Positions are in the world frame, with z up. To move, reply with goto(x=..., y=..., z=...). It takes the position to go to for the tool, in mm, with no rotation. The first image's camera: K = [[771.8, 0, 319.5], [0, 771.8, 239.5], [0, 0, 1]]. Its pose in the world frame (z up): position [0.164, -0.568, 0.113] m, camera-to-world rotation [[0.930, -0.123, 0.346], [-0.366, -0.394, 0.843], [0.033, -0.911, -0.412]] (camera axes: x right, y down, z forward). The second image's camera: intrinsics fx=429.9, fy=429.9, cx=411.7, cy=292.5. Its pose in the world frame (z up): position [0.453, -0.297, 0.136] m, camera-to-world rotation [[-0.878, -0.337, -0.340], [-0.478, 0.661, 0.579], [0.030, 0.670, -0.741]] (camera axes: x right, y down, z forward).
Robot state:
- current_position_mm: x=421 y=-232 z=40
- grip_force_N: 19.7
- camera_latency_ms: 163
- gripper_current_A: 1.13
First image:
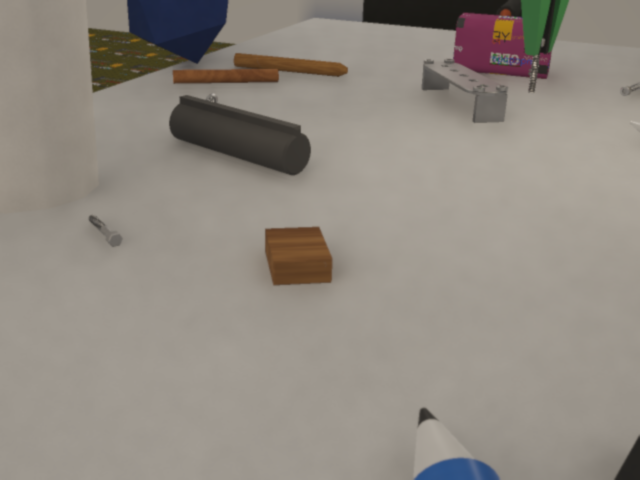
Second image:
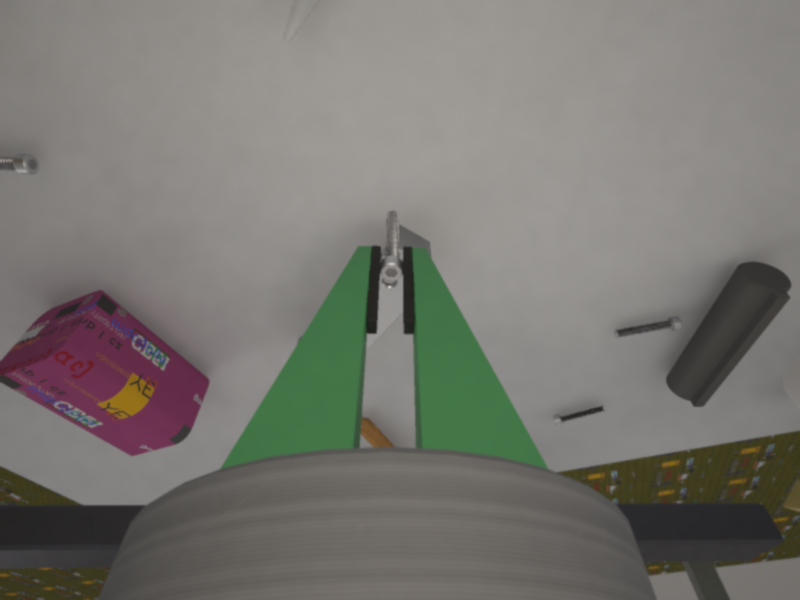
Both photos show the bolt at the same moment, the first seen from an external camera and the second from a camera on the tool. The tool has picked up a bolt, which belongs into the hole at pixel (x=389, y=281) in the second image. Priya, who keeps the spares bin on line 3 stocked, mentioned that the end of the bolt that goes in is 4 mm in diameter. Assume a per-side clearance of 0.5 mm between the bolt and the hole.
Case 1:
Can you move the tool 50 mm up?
goto(x=421, y=-232, z=90)
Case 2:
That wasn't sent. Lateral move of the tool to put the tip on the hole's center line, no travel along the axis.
goto(x=409, y=-205, z=40)
